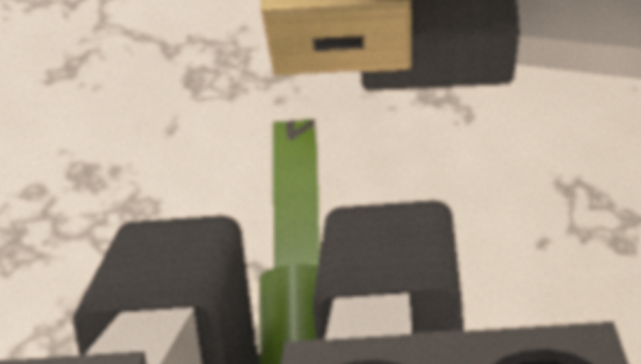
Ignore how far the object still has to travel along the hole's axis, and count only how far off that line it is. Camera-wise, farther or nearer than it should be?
Farther

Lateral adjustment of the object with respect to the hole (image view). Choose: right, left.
Right

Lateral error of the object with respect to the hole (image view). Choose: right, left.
Left

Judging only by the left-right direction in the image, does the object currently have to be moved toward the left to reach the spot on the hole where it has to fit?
No
